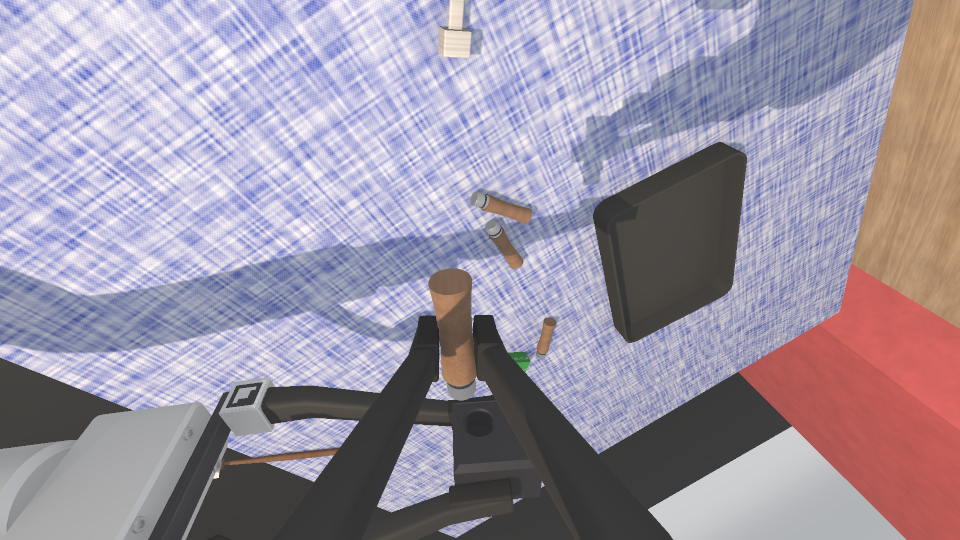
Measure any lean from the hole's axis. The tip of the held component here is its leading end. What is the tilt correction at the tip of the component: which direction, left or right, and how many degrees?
Left, 2°
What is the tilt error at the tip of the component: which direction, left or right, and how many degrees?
Right, 2°
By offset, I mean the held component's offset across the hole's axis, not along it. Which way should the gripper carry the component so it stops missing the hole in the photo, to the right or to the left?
It should carry it to the right.
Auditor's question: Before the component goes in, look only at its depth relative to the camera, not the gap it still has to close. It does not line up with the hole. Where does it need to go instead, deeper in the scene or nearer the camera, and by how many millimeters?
Nearer the camera, 6 mm
